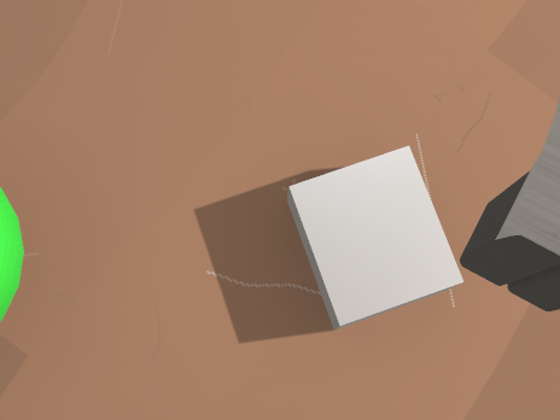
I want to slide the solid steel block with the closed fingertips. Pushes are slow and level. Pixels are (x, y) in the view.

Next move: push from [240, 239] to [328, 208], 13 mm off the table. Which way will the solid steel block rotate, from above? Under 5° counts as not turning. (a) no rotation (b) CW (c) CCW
b

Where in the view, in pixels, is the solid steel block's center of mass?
[371, 239]

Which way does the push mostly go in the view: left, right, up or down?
right
